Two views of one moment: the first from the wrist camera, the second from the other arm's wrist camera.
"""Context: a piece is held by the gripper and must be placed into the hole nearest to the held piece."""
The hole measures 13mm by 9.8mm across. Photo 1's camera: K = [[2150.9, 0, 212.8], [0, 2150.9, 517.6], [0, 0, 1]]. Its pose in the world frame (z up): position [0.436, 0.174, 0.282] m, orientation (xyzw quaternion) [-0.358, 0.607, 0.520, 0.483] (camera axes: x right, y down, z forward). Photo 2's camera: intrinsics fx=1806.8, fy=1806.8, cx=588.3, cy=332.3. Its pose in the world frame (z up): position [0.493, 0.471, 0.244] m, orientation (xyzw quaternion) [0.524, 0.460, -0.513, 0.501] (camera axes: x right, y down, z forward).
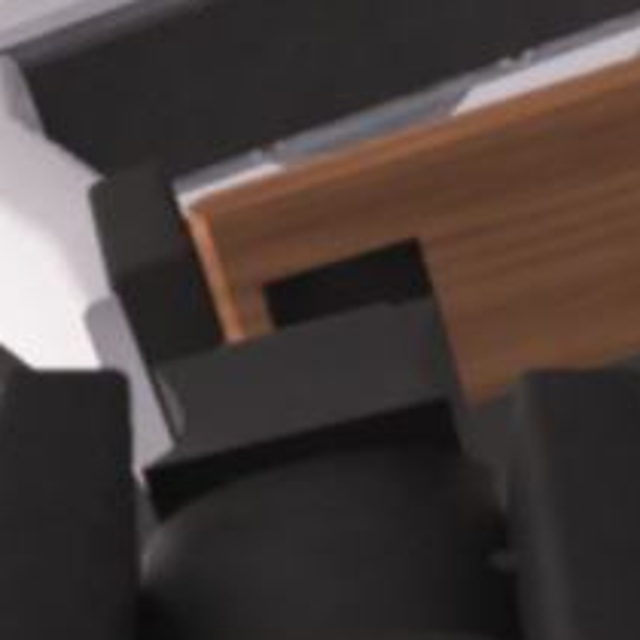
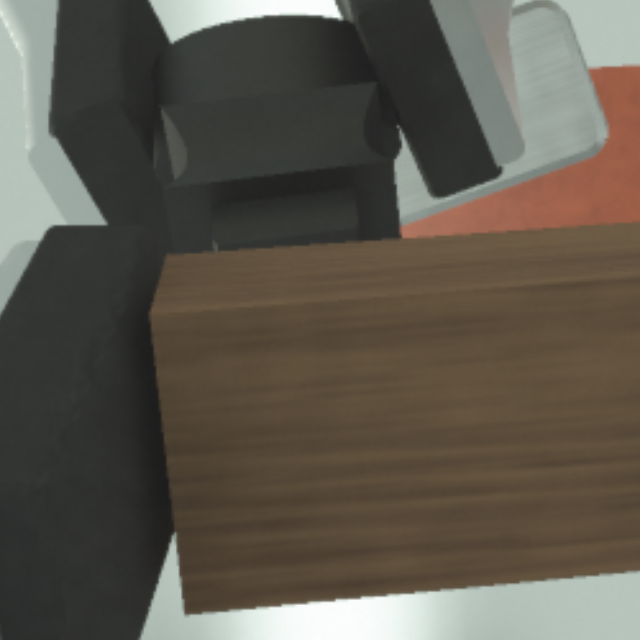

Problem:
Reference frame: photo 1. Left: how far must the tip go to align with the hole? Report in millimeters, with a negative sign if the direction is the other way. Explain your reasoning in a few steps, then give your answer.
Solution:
Tip at (320, 376), hole at (356, 320)
Gap along the axis ≈ 18.9 mm
Pushed straight in, it lands at (334, 340)
Its miss has a component of 21.8 px left
Scale that way ≈ 12.76 px/mm
Offset = 21.8 / 12.76 = 1.7 mm
So: -1.7

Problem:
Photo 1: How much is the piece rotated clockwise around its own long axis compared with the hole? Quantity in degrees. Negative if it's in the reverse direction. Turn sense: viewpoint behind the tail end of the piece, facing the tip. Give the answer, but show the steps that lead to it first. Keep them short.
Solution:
Across its tip, its midline runs from (241, 395) to (400, 356)
Matched to the hole, that would run from (242, 398) to (399, 353)
So it's rolled about 3° clockwise
So: +3

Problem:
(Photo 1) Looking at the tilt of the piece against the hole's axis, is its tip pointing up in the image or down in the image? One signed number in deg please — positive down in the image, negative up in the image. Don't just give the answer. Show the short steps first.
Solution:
Tip at (320, 376)
30 mm back along its center line: (321, 619)
If it were straight, that would be at (288, 456)
The difference has a component of 169.7 px down in the image
At about 16.99 px/mm, that's 169.7 / 16.99 = 10.0 mm
Its tail end leans asin(10.0 / 30) = 19° that way, so its tip points up in the image
So: -19

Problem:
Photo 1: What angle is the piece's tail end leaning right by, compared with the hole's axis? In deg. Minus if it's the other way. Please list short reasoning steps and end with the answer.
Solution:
Tip at (320, 376)
30 mm back along its center line: (321, 619)
If it were straight, that would be at (288, 456)
The difference has a component of 31.9 px right
At about 17.41 px/mm, that's 31.9 / 17.41 = 1.8 mm
Its tail end leans asin(1.8 / 30) = 3° that way, so its tip points left
So: +3

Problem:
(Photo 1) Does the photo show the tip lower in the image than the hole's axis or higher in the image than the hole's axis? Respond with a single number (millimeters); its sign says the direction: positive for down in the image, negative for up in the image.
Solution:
+1.6

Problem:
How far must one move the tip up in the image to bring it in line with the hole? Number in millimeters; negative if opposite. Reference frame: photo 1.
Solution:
+1.6

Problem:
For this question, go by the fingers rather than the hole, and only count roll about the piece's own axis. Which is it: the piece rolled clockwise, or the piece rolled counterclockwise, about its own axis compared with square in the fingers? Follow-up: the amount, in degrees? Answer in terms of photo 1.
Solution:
16° counterclockwise
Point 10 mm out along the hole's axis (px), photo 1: (350, 336)
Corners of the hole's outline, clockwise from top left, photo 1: (258, 284), (417, 235), (454, 355), (296, 403)
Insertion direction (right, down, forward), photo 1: [0.11, -0.21, 0.97]
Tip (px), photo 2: (293, 278)
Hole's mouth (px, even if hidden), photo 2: (320, 357)
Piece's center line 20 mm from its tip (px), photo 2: (278, 155)
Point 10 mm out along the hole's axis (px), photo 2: (320, 318)
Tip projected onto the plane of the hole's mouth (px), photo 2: (291, 346)

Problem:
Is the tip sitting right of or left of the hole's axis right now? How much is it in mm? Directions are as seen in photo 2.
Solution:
2.2 mm left

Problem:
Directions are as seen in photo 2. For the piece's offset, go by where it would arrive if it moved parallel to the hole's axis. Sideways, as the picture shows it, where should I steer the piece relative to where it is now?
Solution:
Further right
